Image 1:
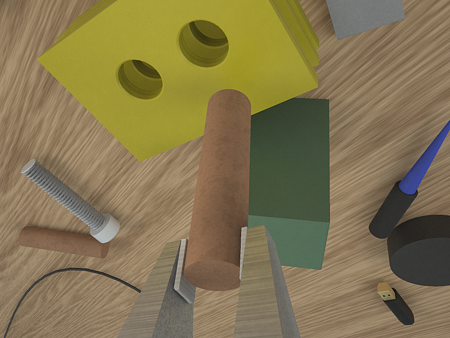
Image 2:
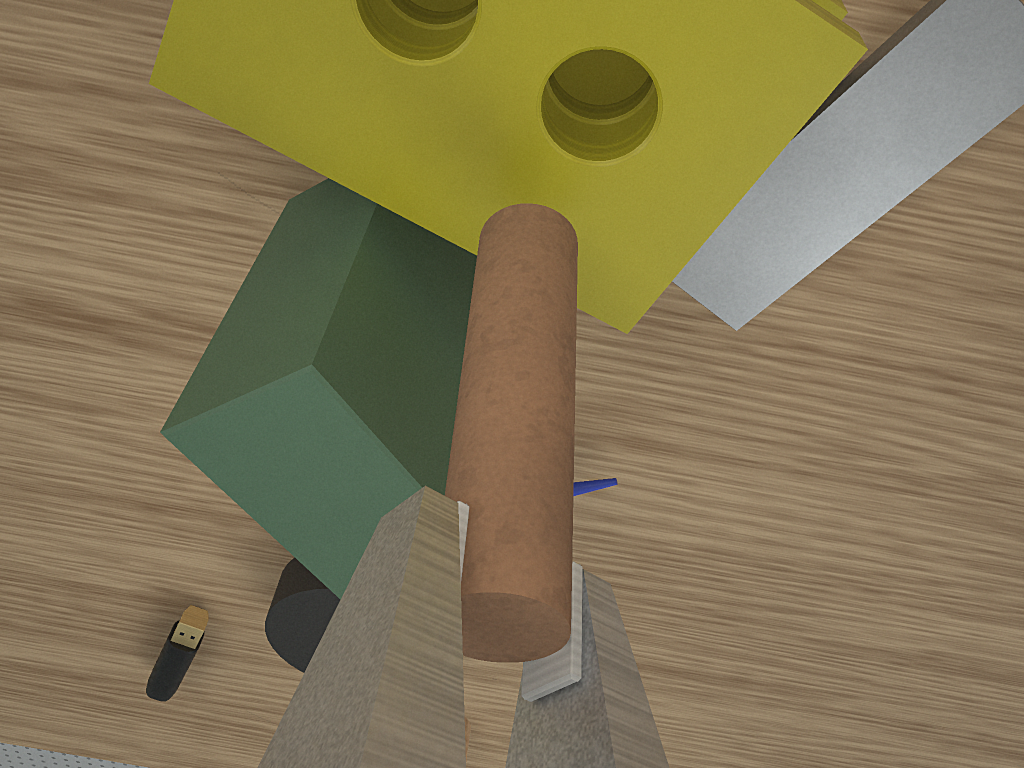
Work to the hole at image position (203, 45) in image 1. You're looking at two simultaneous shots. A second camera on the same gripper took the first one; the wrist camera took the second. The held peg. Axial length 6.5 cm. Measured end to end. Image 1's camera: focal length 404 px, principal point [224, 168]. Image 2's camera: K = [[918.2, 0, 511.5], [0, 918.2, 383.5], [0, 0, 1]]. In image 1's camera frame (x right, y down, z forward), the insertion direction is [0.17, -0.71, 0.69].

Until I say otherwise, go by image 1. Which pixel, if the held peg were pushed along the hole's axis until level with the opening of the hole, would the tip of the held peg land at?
[234, 88]
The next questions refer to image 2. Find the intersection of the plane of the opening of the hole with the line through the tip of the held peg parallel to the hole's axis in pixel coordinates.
[533, 207]
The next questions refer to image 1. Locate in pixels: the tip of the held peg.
[229, 106]
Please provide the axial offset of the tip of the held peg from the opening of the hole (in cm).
1.12 cm
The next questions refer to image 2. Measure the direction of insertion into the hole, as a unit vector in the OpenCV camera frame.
[0.09, -0.65, 0.76]
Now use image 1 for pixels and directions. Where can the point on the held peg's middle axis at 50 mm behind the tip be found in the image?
[219, 223]
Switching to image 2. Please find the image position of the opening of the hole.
[599, 109]
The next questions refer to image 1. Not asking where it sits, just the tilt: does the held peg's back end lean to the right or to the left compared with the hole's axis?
right
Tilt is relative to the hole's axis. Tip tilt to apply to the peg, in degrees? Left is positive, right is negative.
-7°
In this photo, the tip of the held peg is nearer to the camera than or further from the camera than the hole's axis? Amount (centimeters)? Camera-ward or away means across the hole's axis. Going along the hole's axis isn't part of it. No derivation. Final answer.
further, 1.24 cm
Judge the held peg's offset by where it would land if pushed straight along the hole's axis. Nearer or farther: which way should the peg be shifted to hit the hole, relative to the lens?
Nearer
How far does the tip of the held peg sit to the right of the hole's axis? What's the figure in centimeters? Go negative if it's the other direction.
1.55
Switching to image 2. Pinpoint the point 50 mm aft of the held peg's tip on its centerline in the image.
[508, 509]
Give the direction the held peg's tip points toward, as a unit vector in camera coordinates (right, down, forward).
[0.06, -0.73, 0.68]
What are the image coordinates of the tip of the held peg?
[528, 244]
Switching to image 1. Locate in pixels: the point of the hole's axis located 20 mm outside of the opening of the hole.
[189, 77]
